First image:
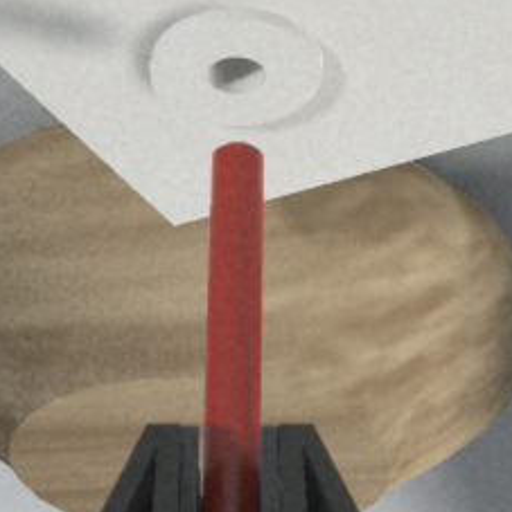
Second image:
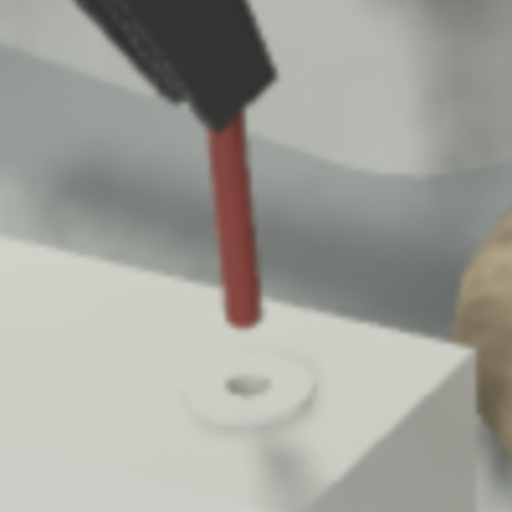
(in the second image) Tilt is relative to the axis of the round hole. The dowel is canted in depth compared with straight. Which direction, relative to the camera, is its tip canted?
Away from the camera
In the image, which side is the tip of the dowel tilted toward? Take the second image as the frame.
Right
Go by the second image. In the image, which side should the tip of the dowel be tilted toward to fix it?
Left
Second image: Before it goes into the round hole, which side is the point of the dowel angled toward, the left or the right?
It's angled toward the right.
